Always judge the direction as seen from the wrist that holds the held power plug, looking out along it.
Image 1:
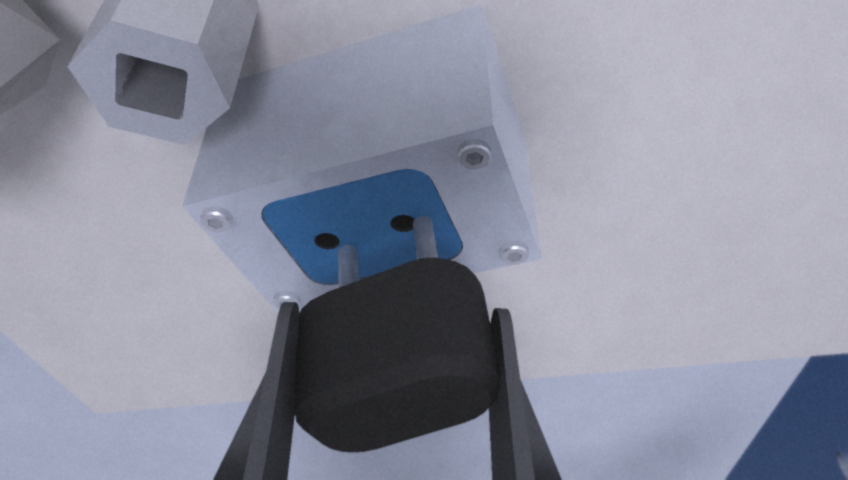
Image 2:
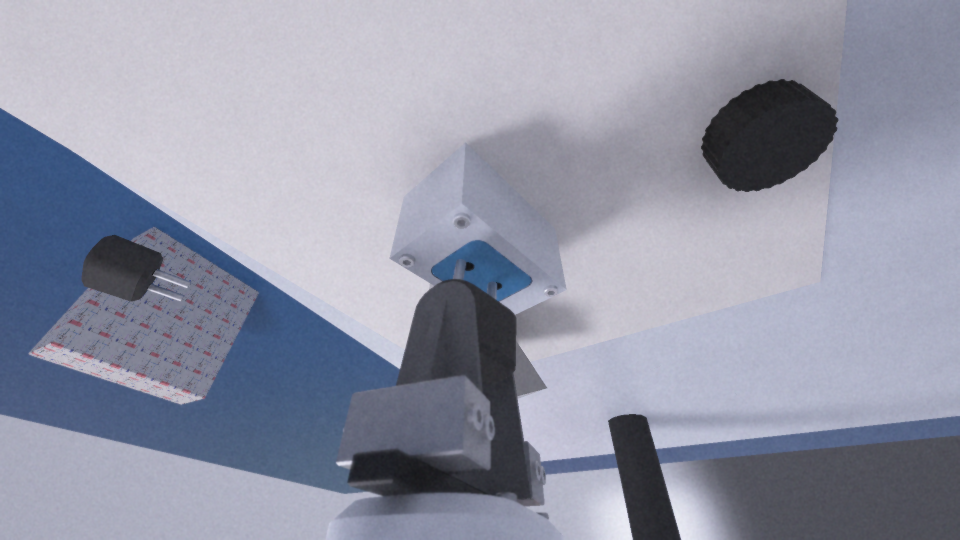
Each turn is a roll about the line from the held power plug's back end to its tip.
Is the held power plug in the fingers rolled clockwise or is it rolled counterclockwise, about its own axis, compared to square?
counterclockwise
